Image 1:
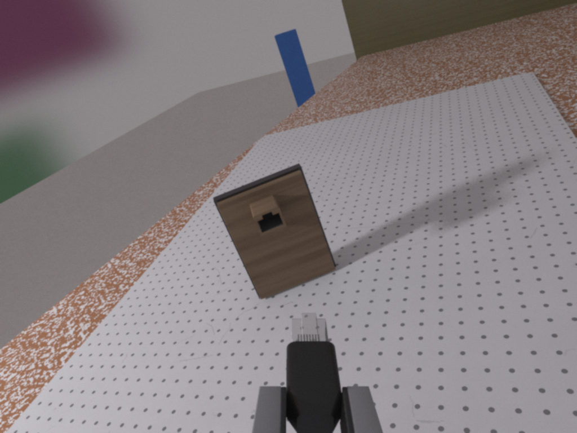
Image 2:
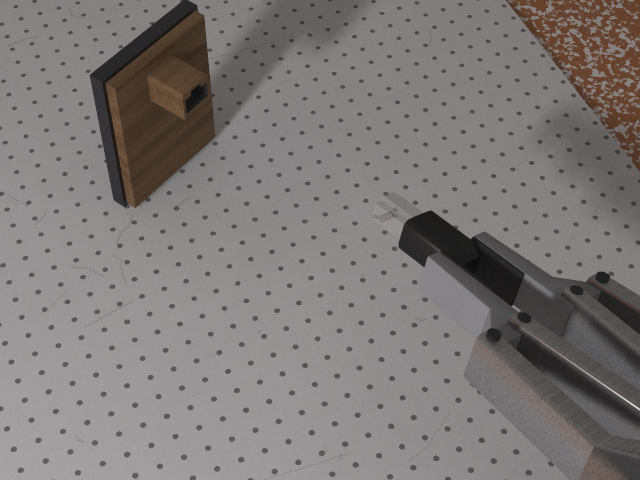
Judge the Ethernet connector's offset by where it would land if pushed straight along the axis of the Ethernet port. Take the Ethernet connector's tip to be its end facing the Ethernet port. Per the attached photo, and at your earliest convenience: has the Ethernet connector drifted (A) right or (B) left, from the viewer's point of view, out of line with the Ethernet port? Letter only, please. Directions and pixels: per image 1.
A
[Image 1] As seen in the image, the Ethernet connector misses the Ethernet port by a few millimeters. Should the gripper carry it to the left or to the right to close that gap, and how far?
To the left, 0.7 mm
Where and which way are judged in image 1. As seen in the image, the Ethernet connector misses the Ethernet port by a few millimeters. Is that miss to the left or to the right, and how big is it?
To the right, 0.7 mm
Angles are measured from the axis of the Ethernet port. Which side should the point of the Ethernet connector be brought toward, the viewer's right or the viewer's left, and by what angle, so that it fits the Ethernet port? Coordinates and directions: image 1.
The viewer's left, 10°
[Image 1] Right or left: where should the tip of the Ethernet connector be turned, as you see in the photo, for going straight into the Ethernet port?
left
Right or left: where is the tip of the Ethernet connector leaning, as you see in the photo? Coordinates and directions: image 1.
right
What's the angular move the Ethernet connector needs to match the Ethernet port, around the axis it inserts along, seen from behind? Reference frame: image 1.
19 degrees counterclockwise
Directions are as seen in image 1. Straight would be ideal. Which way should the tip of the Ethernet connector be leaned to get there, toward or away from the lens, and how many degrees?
Toward the lens, 3°
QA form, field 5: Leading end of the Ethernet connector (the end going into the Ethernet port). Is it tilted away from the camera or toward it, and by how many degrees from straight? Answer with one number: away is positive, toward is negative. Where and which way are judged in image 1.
3°
